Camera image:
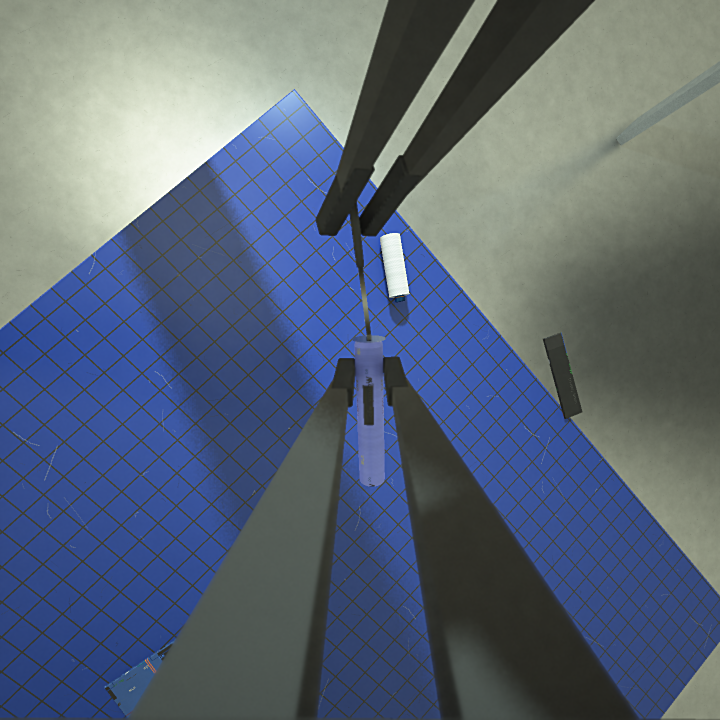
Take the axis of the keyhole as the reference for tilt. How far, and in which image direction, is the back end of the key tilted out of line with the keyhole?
6° to the left

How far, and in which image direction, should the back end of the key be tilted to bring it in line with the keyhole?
6° to the right

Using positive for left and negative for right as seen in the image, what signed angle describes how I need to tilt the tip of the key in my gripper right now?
6°
